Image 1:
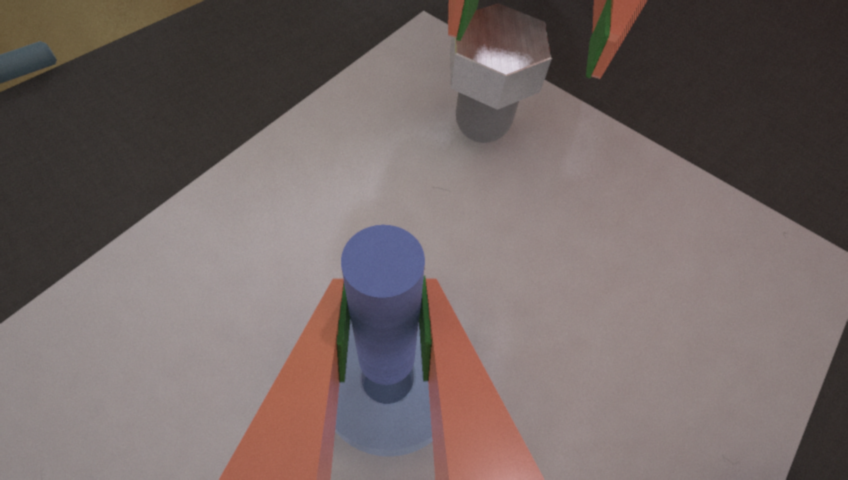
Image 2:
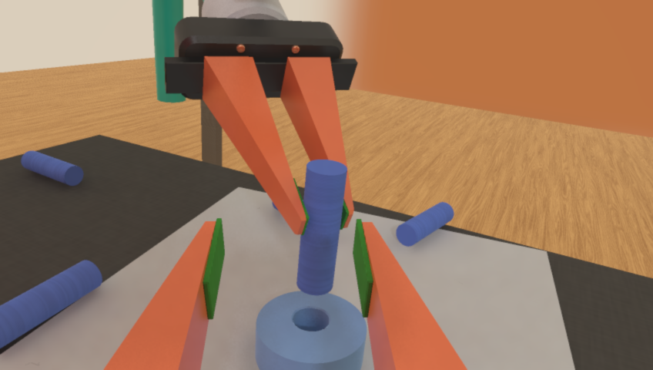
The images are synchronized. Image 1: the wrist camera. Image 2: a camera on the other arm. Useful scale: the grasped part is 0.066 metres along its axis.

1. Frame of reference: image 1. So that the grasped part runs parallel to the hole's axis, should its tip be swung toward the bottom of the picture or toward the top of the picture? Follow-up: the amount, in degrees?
3° up
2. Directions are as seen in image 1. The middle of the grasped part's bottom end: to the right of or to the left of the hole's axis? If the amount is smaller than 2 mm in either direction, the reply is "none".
none
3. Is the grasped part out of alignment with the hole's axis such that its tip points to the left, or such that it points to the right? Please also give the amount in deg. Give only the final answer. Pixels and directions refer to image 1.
0°
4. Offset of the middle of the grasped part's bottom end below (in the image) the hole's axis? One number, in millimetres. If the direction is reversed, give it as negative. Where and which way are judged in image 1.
-1
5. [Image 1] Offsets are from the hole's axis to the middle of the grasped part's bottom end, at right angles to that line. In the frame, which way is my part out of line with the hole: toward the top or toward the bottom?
top
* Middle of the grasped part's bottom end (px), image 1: (386, 356)
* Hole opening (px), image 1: (387, 376)
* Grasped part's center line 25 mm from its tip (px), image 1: (385, 328)
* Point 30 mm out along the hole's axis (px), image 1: (386, 352)
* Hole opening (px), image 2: (311, 318)
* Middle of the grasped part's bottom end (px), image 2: (314, 283)
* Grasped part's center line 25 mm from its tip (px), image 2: (319, 242)
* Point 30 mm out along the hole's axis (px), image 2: (315, 270)
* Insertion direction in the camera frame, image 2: [-0.08, 0.92, 0.37]
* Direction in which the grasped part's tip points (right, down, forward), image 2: [-0.10, 0.91, 0.41]
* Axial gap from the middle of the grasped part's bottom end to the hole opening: 22 mm
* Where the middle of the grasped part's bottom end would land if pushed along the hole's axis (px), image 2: (311, 319)
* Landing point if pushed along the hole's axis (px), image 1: (387, 374)
